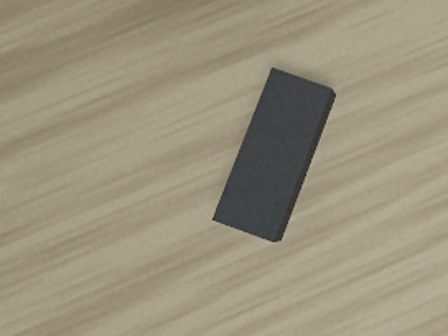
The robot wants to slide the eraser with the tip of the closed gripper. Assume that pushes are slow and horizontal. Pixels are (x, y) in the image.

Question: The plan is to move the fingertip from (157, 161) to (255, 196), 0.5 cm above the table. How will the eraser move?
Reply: It slides, and turns counterclockwise by about 25° (seen from above).
